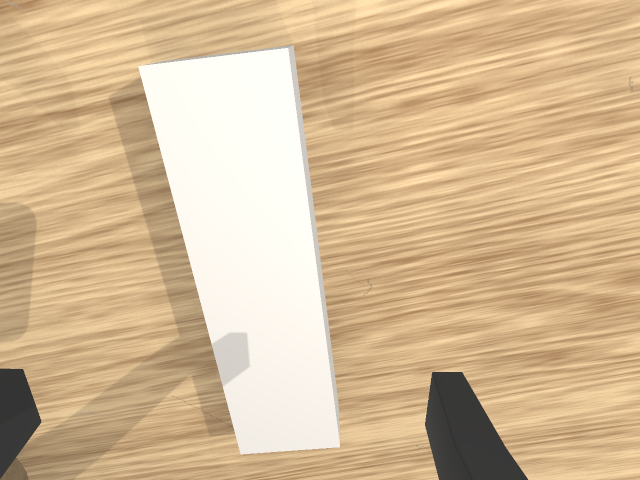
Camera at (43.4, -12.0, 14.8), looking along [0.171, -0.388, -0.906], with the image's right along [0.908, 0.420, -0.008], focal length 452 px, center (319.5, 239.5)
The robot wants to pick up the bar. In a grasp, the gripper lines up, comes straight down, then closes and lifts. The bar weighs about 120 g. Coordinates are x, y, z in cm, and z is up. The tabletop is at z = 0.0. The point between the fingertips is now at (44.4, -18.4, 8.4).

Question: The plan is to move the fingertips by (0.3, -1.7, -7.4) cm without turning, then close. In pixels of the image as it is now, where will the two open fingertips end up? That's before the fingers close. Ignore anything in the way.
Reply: (157, 277) and (367, 278)

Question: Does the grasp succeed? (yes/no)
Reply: yes

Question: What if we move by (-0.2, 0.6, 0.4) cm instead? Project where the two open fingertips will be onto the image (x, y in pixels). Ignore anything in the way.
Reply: (15, 385) and (441, 388)
